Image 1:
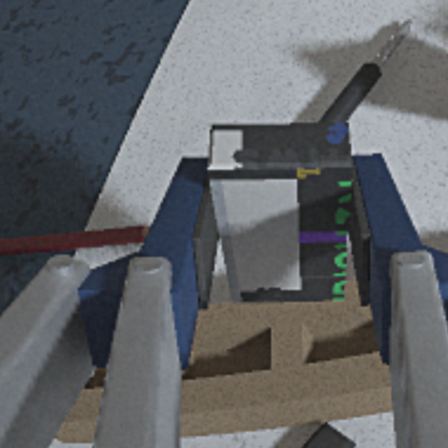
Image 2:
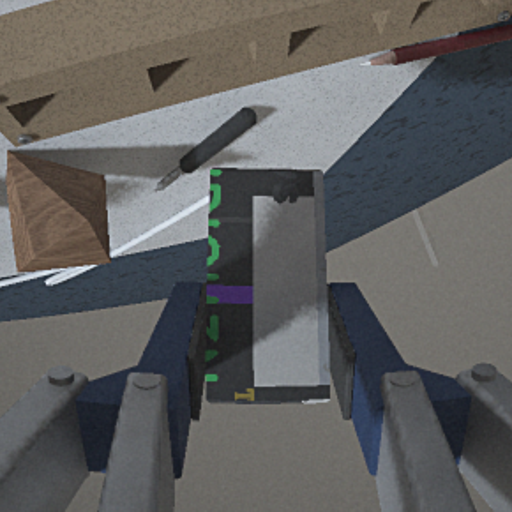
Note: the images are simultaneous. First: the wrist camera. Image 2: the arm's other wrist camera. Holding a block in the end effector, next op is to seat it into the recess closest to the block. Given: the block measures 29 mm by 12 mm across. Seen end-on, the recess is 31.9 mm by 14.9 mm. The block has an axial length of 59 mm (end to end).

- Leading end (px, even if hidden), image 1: (287, 283)
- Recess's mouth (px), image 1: (352, 334)
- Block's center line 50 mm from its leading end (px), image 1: (281, 170)
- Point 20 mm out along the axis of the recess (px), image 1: (333, 306)
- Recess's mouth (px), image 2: (203, 67)
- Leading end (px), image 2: (266, 175)
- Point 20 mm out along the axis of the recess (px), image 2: (221, 128)
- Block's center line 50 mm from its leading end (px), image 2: (267, 365)
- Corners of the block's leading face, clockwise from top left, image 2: (214, 167), (319, 169), (314, 181), (216, 179)
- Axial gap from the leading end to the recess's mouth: 36.0 mm
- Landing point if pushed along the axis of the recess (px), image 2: (229, 61)
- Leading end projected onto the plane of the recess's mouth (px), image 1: (327, 337)
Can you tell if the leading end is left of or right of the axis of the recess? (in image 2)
Right
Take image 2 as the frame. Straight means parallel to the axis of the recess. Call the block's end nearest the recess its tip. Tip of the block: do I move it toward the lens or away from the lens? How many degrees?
Toward the lens, 3°
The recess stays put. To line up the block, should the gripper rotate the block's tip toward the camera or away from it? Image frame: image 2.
Rotate the tip 3° toward the camera.
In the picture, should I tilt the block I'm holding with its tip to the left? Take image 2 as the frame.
Yes
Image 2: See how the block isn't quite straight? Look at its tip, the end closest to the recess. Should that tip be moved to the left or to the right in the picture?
Left
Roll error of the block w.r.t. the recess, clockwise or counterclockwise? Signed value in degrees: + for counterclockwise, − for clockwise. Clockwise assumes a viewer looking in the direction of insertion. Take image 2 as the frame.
0
